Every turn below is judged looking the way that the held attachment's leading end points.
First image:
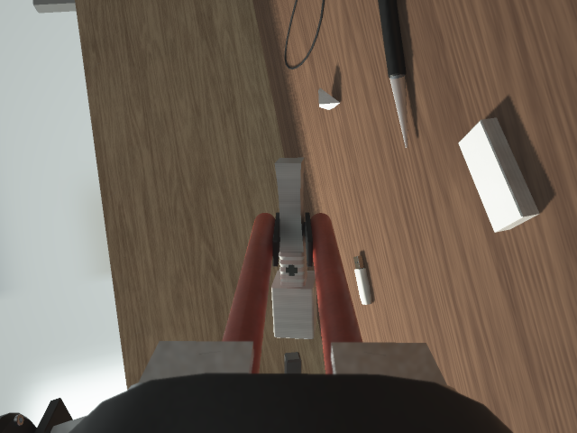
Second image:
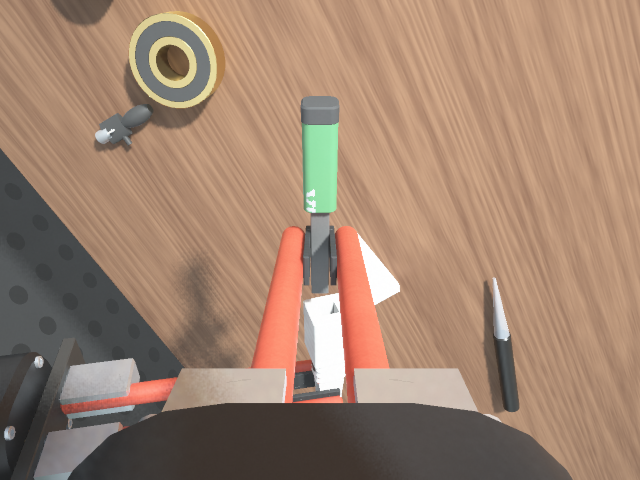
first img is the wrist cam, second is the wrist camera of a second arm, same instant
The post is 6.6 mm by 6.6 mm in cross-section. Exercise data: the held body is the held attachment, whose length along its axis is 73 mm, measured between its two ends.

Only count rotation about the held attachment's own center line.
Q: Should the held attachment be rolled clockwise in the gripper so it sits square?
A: no
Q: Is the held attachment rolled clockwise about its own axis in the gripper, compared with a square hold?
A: yes
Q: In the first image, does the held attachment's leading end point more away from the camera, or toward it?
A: away
